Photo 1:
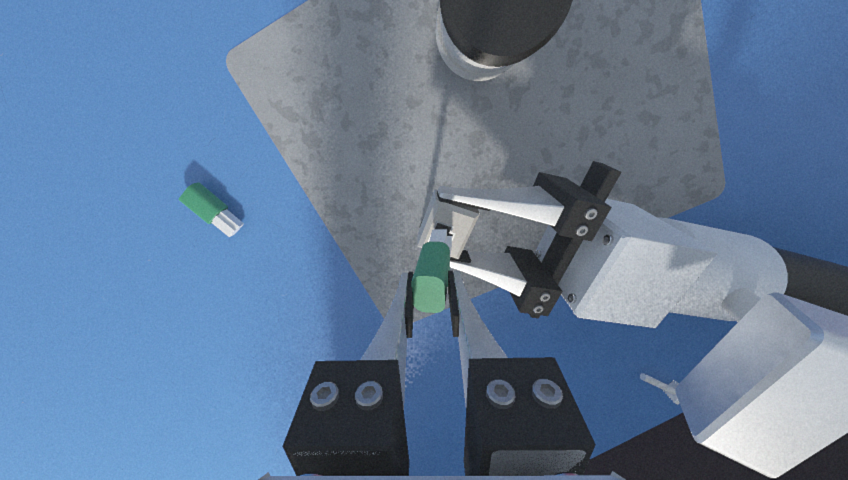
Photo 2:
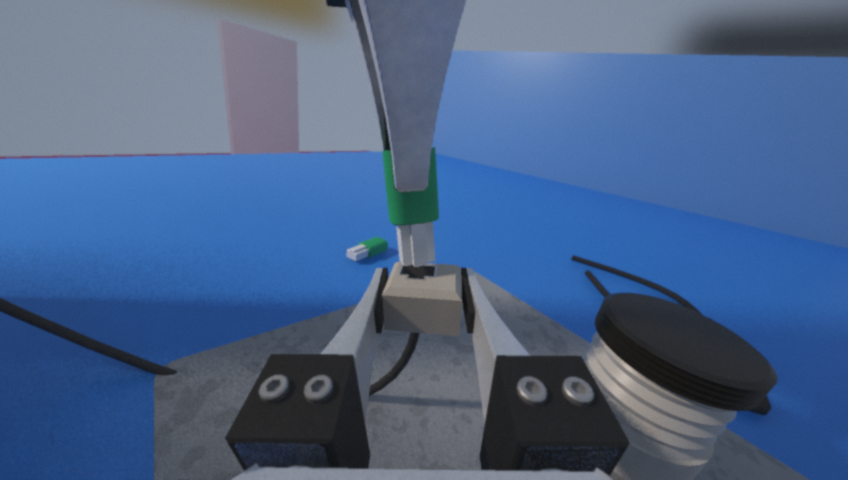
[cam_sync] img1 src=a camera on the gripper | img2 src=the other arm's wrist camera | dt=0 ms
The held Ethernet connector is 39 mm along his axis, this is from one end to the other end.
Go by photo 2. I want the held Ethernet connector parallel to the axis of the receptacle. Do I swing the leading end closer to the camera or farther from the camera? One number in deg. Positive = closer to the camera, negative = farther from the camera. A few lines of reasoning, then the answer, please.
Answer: Leading end at [417, 261]
20 mm back along its center line: [412, 206]
If it were straight, that would be at [417, 208]
The difference has a component of 2.6 px farther from the camera
At about 0.92 px/mm, that's 2.6 / 0.92 = 2.8 mm
Its rear end leans asin(2.8 / 20) = 8° that way, so its leading end points closer to the camera
Final answer: -8
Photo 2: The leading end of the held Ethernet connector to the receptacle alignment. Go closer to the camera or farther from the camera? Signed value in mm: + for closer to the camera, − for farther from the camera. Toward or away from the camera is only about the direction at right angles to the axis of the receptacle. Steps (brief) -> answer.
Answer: Photo 2: leading end at [417, 261], receptacle at [418, 270]
Photo 1: leading end at [440, 240], receptacle at [439, 235]
Let g be the gap along the axis, d the offset away from photo 2's camera, and s the offset to the right in photo 2
s ≈ -0.3 mm
In photo 2 it looks 3.3 mm out along the axis: 0.87 g + 0.5 d = 3.3
In photo 1 it looks -0.1 mm across the axis (right is positive): -0.95 d + 0.32 s = -0.1
Solving: g = 3.8 mm, d = 0.0 mm
Final answer: 0.0
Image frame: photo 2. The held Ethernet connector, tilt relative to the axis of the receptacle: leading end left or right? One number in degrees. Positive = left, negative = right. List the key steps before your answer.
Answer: Leading end at [417, 261]
20 mm back along its center line: [412, 206]
If it were straight, that would be at [417, 208]
The difference has a component of 4.2 px left
At about 2.96 px/mm, that's 4.2 / 2.96 = 1.4 mm
Its rear end leans asin(1.4 / 20) = 4° that way, so its leading end points right
Final answer: -4
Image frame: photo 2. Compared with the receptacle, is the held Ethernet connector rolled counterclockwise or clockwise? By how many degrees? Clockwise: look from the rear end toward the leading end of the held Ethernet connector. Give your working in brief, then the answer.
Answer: Across its leading end, its midline runs from [401, 263] to [432, 258]
Matched to the receptacle, that would run from [401, 261] to [433, 260]
So it's rolled about 23° counterclockwise
Final answer: Counterclockwise, 23°
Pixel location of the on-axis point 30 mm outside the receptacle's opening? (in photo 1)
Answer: [443, 271]
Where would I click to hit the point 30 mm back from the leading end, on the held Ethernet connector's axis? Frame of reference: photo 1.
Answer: [431, 279]
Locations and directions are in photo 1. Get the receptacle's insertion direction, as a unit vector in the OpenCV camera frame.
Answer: [0.02, -0.47, 0.88]
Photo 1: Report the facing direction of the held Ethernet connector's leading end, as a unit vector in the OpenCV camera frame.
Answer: [0.17, -0.50, 0.85]
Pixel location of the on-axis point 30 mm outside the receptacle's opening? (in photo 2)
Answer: [417, 190]
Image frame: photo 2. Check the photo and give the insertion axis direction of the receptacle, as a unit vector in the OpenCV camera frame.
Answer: [0.00, 0.91, 0.41]
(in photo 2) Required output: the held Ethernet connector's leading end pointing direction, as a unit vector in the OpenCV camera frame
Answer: [0.07, 0.96, 0.28]
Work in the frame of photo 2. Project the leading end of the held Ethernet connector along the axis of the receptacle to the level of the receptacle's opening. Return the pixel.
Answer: [417, 270]
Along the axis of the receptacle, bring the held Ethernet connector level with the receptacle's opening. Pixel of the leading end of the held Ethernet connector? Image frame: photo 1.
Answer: [439, 236]
